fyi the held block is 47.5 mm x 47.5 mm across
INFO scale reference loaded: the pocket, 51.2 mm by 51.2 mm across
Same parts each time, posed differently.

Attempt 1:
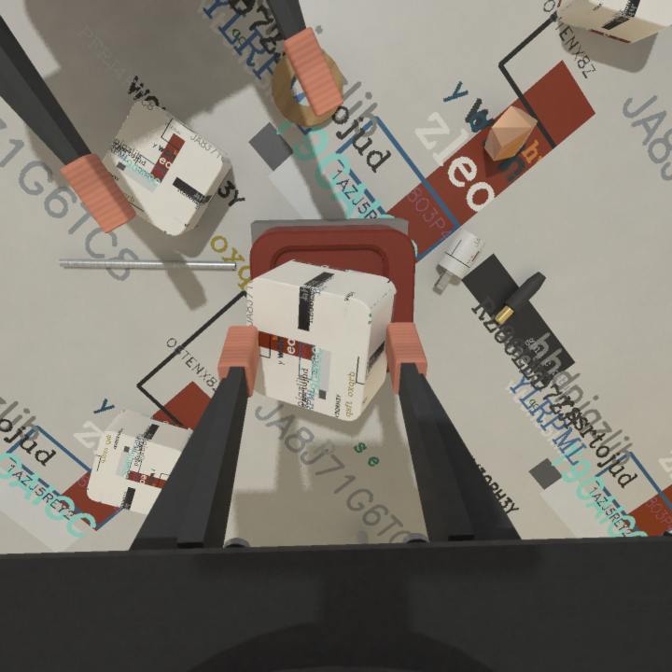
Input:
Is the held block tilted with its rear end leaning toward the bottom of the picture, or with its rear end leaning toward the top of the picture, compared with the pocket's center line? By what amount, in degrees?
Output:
down, 6°
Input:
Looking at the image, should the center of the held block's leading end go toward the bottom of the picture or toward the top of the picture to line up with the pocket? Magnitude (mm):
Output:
0.0 mm
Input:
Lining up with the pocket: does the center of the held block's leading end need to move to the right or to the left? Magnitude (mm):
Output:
left, 0.2 mm
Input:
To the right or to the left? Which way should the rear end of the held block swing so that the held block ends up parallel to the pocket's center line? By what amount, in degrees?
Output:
right, 27°
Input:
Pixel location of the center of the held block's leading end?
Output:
(334, 324)

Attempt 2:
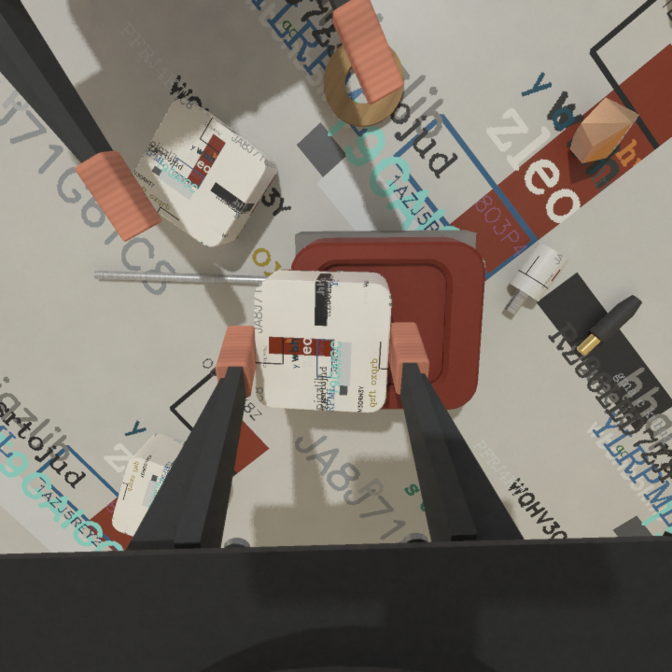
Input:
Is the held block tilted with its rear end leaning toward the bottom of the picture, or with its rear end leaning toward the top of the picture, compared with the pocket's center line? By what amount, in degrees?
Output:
0°
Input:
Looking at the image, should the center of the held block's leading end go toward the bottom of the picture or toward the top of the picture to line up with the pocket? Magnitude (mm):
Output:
up, 0.9 mm
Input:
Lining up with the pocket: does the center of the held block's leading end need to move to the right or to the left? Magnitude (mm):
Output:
right, 22.1 mm
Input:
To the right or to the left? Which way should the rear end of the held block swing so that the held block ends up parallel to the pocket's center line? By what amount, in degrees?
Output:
0°
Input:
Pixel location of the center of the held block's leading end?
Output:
(326, 328)

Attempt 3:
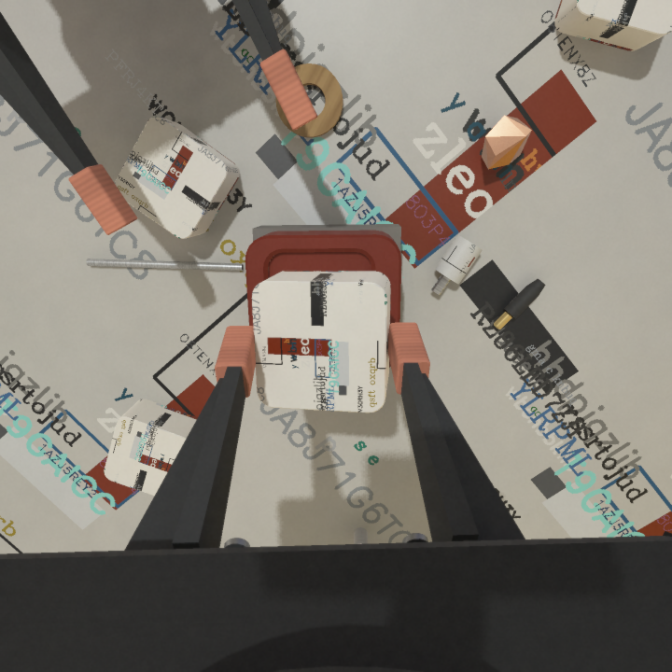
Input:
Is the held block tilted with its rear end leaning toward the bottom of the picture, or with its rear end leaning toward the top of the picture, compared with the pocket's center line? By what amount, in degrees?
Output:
up, 1°
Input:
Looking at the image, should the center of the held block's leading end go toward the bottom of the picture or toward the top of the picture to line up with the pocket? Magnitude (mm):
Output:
down, 0.3 mm
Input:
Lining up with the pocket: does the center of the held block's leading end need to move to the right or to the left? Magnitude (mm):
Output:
left, 8.6 mm
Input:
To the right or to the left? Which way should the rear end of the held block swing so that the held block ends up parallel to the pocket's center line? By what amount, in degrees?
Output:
right, 6°
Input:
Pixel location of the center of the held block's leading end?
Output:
(331, 328)

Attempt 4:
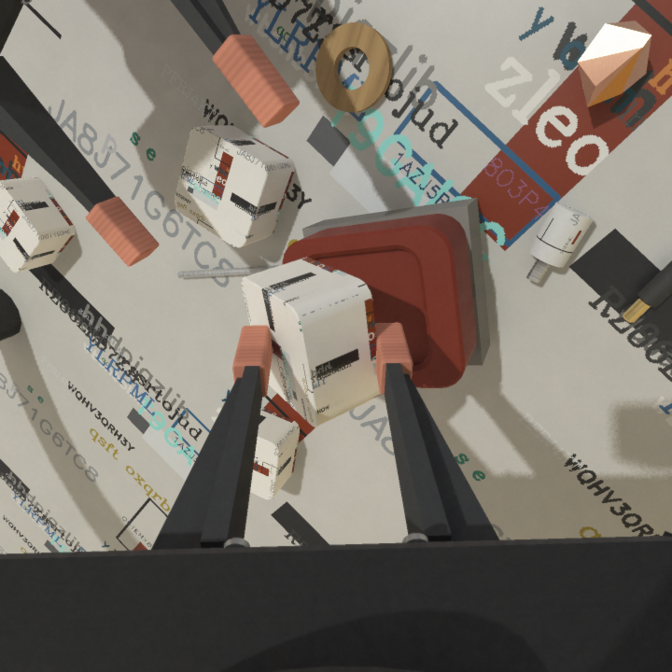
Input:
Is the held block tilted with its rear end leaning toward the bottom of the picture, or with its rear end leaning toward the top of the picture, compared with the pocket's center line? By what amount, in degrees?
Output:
down, 8°
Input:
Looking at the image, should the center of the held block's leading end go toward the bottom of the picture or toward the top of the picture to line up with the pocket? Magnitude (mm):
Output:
down, 3.2 mm
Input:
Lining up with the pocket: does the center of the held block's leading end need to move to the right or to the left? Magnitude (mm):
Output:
right, 0.7 mm
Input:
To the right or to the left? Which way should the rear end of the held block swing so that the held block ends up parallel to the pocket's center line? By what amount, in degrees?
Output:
right, 33°
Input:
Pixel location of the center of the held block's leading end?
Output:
(341, 325)

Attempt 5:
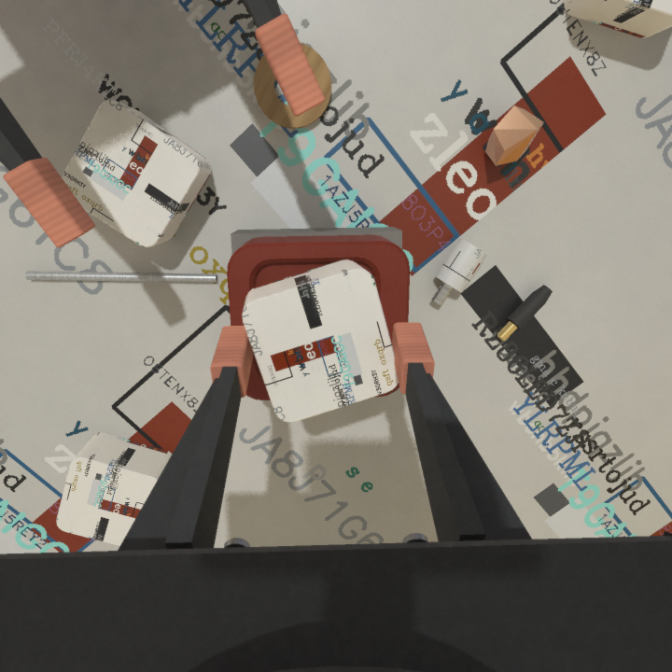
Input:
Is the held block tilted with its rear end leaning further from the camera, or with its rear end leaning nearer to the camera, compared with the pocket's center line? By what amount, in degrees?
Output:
nearer, 1°
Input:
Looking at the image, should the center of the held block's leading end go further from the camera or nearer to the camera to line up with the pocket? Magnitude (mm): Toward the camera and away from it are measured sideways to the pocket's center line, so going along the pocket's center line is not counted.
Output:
further, 0.2 mm
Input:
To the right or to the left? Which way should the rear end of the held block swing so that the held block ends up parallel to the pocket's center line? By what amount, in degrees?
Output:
left, 4°
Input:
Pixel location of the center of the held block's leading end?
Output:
(316, 329)
